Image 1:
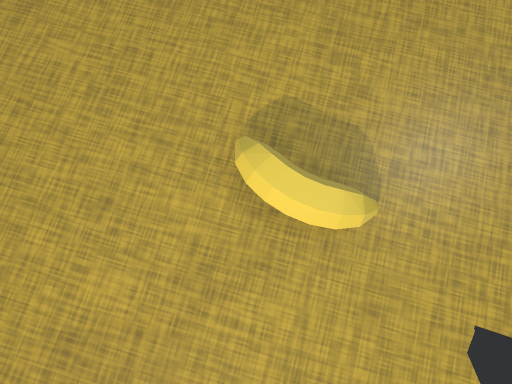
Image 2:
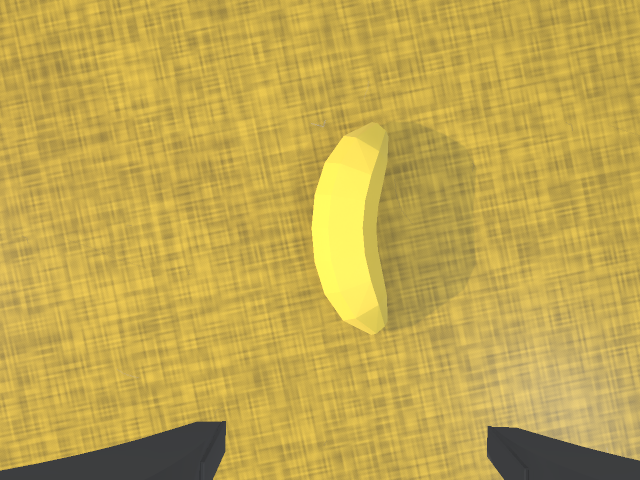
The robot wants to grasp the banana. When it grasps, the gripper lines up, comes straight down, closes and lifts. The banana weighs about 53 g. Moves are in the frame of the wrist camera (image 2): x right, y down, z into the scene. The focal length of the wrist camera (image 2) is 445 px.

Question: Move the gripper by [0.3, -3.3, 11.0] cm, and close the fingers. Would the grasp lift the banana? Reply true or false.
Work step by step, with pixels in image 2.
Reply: Open fingertips: [277, 276] and [412, 278]
Their height above the table: 1.0 cm
Way in: clear.
The fingers overlap it by 1.7 cm from their tips.
Width at the pads: 3.3 cm
Once gripped, the pads press on it about 10° from head-on.
Weight: about 53 g
Center of mass: [352, 228], 2.6 cm horizontally from the middle of where it's gripped
The pads can hold that.
Answer: true
